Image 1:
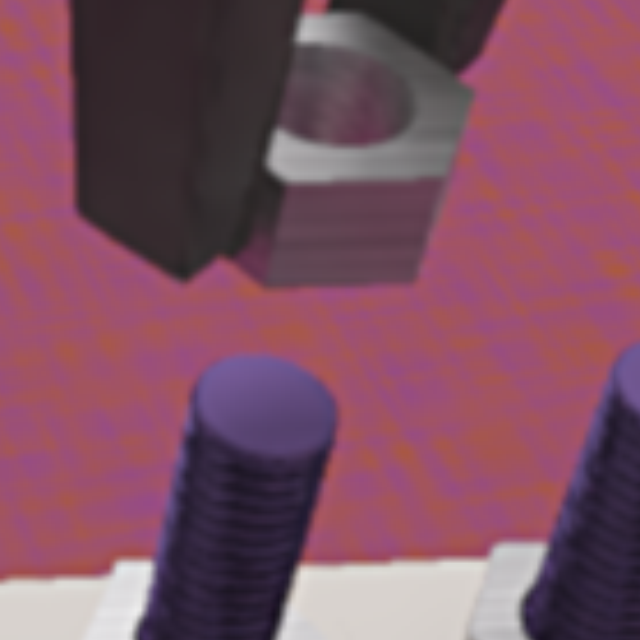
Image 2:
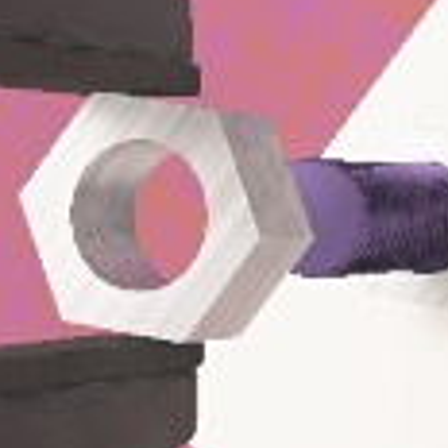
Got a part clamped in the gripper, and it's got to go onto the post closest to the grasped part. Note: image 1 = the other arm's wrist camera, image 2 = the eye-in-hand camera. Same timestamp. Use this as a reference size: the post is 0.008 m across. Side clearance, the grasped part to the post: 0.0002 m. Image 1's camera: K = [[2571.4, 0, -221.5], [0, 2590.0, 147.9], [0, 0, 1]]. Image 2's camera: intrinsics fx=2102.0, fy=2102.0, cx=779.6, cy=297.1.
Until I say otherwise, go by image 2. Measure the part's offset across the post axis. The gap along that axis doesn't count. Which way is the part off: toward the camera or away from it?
Away from the camera, 0.7 mm.
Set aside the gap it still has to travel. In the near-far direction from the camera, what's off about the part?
It's too far from the camera.
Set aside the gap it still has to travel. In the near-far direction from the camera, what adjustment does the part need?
Move it nearer the camera.
